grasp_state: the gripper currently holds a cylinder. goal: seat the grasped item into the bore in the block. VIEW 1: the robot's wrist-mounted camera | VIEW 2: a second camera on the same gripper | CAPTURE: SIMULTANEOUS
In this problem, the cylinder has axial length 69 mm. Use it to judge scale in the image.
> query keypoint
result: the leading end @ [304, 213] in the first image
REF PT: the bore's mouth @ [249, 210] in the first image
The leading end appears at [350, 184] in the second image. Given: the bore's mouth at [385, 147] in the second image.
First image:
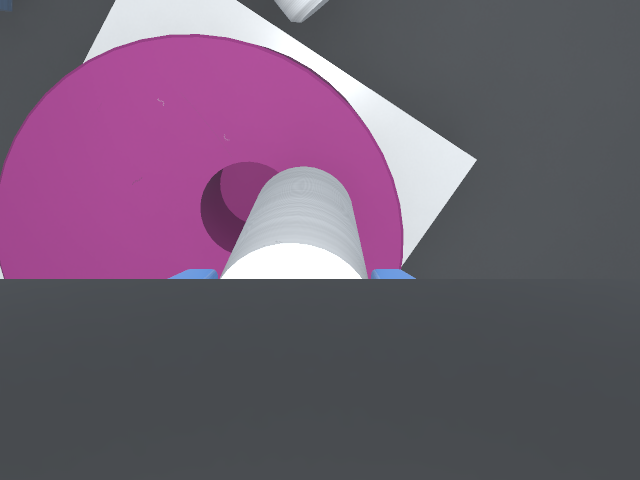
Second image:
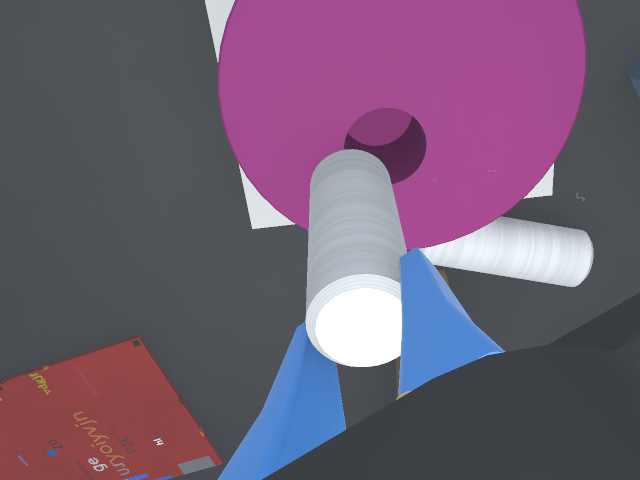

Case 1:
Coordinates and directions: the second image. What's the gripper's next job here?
Shift the cylinder 12 mm to the right and 7 mm nearer to the camera. Then push it straight in.
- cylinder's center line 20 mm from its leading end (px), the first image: [301, 235]
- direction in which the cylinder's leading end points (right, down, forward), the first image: [0.00, -0.27, 0.96]
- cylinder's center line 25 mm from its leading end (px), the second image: [354, 224]
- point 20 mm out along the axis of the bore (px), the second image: [391, 175]
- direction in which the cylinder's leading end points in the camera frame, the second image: [0.00, -0.49, 0.87]
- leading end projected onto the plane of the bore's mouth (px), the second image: [349, 176]
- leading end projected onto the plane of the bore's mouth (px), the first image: [304, 208]
